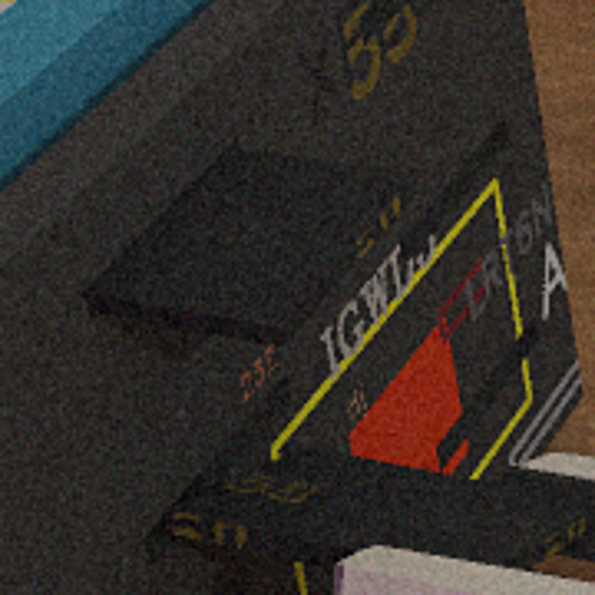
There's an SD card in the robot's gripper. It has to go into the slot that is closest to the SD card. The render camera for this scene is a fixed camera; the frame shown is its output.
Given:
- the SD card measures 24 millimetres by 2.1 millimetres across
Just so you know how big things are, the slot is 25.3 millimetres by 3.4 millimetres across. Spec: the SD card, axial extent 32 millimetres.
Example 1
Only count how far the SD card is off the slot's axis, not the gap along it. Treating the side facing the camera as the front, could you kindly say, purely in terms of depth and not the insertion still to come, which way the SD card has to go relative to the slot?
Toward the front
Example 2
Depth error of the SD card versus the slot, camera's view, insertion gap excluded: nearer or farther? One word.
farther
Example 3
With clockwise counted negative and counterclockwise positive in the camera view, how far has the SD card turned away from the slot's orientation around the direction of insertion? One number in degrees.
-23.6°
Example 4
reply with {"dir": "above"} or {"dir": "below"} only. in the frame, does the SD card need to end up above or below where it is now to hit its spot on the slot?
{"dir": "above"}
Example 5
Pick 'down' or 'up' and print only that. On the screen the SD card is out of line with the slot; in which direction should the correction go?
up
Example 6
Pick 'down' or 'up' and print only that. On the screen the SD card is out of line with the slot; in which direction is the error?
down
